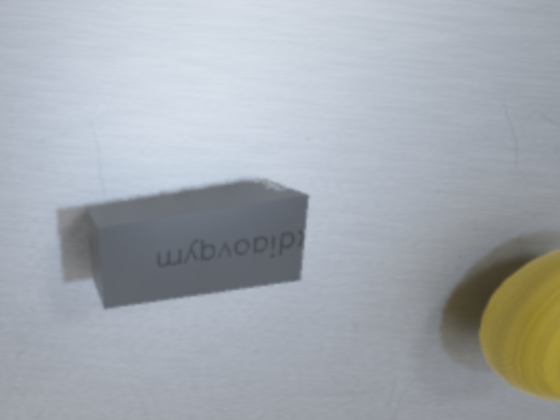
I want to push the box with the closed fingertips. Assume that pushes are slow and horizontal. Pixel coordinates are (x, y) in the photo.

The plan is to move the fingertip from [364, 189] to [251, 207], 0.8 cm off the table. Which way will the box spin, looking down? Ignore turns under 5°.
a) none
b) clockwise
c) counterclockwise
a
